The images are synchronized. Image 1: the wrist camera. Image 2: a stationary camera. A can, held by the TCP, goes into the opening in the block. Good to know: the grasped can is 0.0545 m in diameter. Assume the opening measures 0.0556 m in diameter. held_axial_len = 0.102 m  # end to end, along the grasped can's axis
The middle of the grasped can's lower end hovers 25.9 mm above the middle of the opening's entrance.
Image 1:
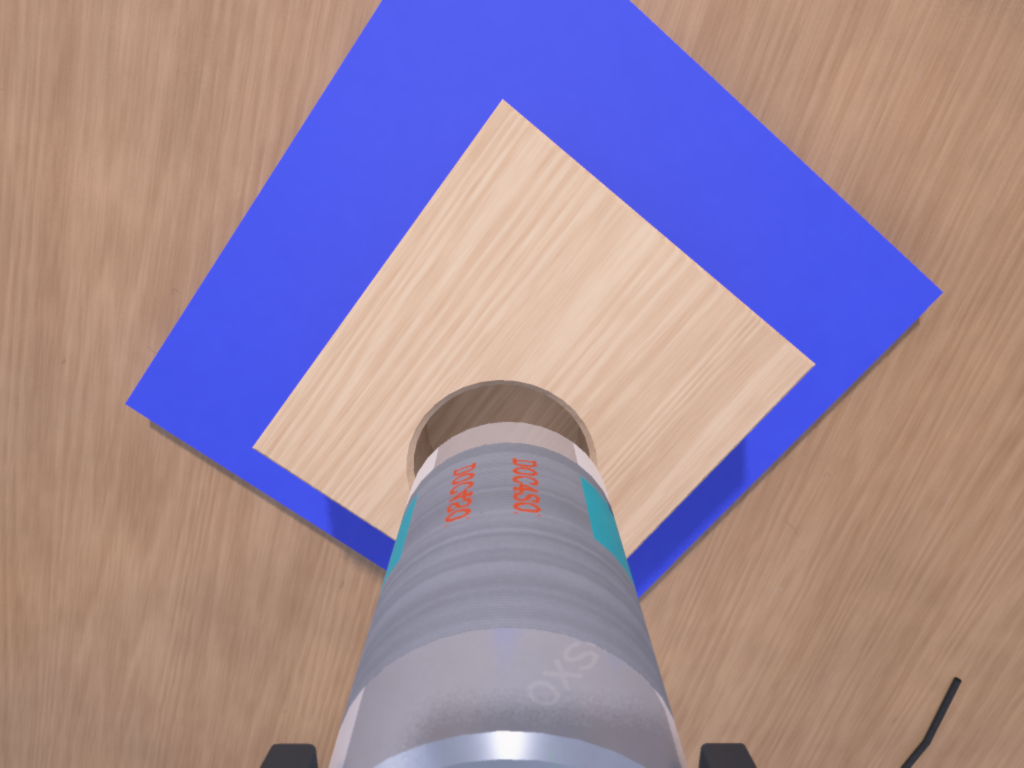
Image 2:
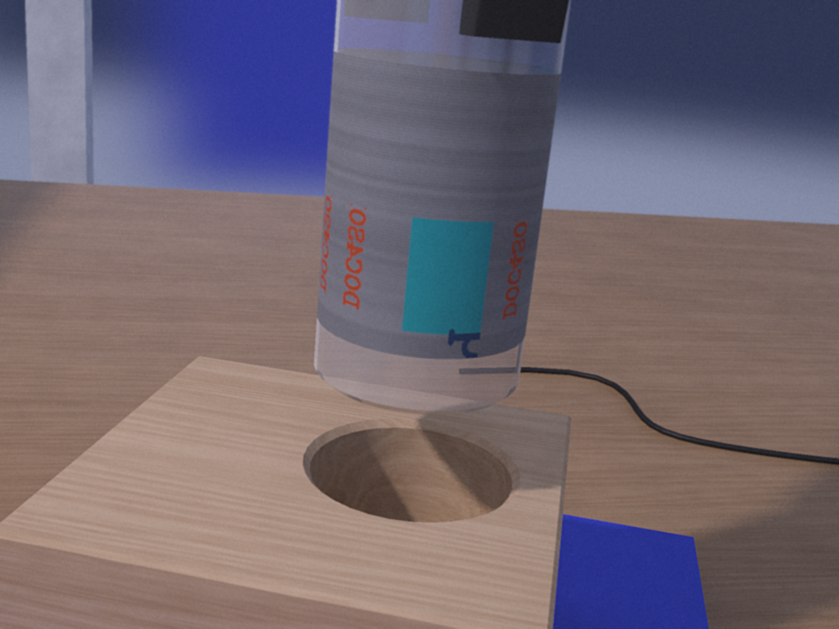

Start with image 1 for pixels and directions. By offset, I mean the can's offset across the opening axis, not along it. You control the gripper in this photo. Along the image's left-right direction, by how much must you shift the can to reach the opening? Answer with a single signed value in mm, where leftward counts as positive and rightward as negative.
+2 mm
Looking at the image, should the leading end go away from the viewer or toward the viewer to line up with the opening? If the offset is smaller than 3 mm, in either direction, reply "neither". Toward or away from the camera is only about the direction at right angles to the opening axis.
neither
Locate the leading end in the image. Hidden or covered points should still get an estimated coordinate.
(508, 511)
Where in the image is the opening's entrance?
(501, 470)
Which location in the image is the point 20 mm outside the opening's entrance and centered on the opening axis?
(501, 502)
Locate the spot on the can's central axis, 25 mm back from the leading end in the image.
(508, 564)
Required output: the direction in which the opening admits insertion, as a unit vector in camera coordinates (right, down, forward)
[0.00, -0.32, 0.95]
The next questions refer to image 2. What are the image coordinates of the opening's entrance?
(412, 465)
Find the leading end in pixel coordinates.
(416, 374)
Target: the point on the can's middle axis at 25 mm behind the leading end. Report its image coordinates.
(424, 285)
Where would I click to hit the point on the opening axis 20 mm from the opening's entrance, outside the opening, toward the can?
(418, 398)
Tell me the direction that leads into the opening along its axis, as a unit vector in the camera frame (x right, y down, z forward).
[-0.09, 0.94, 0.31]
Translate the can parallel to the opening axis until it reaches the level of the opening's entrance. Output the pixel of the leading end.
(407, 461)
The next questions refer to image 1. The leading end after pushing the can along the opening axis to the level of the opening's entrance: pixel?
(508, 469)
